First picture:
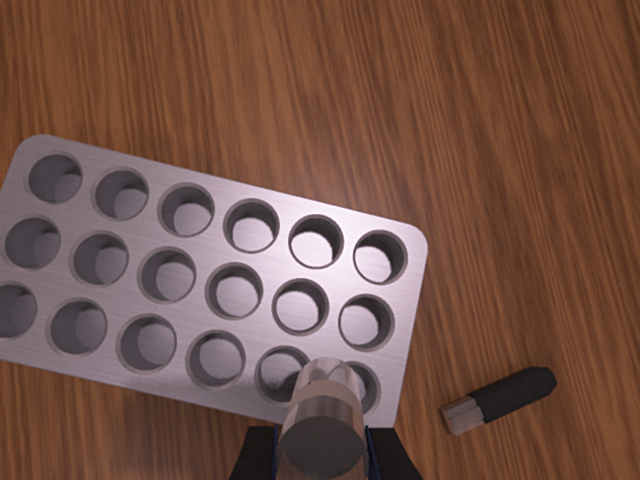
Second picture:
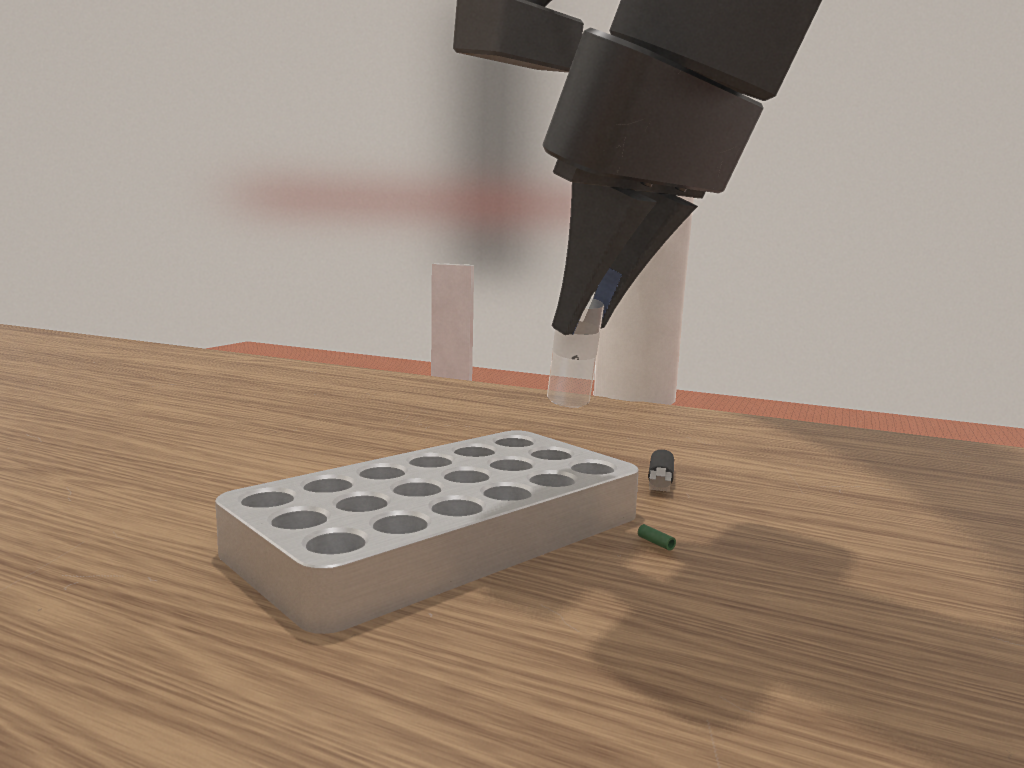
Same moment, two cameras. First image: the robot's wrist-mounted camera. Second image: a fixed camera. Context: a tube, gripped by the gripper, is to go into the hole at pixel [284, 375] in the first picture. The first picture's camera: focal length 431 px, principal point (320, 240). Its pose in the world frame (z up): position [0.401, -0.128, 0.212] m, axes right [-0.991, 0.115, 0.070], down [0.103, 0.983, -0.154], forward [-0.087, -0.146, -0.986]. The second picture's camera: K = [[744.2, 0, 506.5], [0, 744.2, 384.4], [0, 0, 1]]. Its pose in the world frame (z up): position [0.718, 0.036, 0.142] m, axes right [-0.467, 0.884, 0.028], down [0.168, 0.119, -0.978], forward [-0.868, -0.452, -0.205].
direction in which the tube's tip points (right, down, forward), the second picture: [-0.09, 0.92, 0.38]
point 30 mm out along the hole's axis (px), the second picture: (554, 417)
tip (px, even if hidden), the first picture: (327, 386)
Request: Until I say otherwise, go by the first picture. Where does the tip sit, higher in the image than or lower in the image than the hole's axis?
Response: higher
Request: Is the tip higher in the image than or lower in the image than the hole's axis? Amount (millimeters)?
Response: 1.6 mm higher
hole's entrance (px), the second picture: (552, 478)
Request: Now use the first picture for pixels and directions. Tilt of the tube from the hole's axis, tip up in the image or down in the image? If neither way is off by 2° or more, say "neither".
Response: up
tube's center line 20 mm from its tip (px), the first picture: (325, 410)
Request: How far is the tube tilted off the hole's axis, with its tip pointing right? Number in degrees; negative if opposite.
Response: 6
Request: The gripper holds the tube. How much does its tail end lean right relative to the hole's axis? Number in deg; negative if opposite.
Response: -6
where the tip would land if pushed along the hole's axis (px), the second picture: (564, 469)
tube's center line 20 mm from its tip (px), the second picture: (573, 361)
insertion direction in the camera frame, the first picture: [-0.07, 0.15, 0.99]
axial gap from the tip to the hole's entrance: 35.8 mm
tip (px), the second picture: (568, 399)
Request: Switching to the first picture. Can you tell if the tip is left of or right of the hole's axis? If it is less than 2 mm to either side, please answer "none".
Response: right
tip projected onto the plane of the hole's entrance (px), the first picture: (319, 371)
